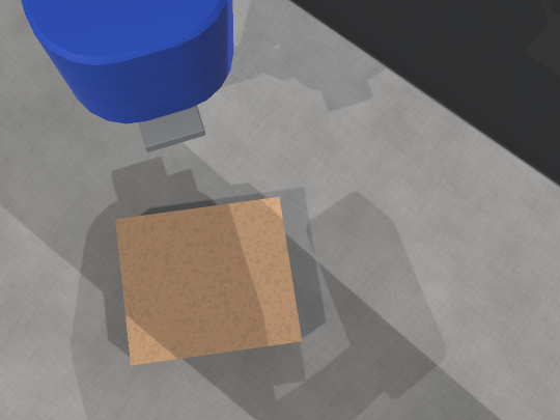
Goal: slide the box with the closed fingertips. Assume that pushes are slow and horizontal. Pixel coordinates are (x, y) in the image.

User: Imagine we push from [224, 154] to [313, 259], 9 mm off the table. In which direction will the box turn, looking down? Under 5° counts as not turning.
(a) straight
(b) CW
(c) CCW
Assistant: b
